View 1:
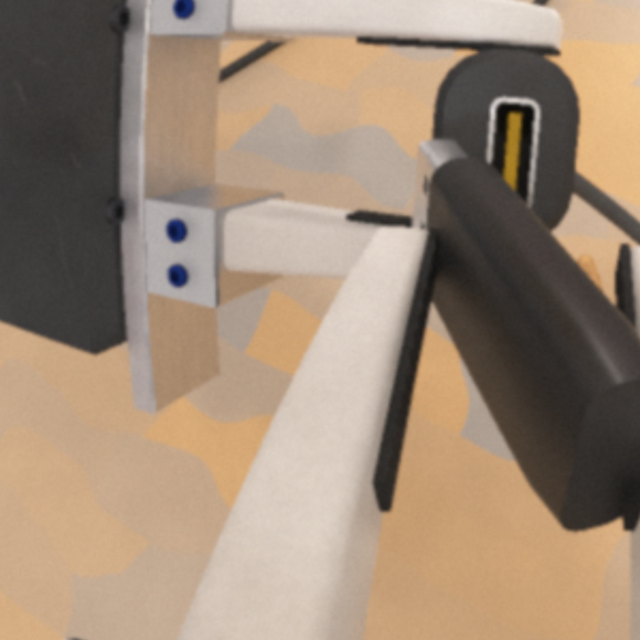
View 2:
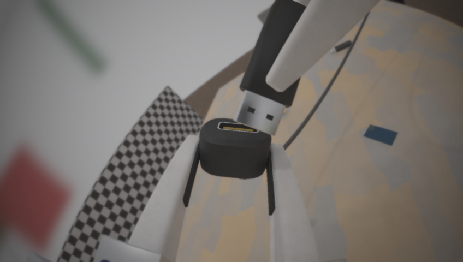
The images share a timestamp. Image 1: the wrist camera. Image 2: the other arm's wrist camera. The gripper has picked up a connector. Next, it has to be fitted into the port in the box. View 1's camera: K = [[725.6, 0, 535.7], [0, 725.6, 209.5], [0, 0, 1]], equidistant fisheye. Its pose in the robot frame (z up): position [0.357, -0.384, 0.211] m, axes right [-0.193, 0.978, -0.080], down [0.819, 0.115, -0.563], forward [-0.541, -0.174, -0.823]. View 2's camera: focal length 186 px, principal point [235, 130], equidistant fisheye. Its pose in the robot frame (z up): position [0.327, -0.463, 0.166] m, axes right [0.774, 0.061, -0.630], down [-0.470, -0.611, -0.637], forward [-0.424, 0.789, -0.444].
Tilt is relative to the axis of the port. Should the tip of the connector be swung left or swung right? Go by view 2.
It should be swung right.

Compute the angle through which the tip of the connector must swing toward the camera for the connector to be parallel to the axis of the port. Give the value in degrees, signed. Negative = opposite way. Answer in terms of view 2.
-26

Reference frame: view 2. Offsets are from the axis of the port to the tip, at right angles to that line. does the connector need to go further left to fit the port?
yes

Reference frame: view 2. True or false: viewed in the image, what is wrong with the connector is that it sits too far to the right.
True

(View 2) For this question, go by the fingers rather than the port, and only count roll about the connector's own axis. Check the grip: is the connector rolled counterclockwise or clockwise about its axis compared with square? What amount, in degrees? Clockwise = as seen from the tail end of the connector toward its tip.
4 deg clockwise

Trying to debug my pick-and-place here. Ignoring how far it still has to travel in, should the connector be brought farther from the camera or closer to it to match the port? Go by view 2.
Farther

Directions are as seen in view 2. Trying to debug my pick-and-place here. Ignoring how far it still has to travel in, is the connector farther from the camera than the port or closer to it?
Closer
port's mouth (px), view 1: [511, 156]
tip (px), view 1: [433, 190]
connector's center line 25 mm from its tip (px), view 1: [498, 290]
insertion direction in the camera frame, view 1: [0.01, -0.17, 0.99]
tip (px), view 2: [253, 128]
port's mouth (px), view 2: [238, 127]
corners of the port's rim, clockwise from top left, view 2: [220, 122], [256, 125], [257, 132], [218, 128]
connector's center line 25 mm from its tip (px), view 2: [277, 61]
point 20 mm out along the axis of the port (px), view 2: [243, 76]
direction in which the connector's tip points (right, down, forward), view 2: [-0.35, 0.94, 0.03]
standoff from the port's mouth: 5.0 mm
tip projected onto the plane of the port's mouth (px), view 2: [251, 141]
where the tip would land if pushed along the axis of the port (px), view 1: [438, 185]
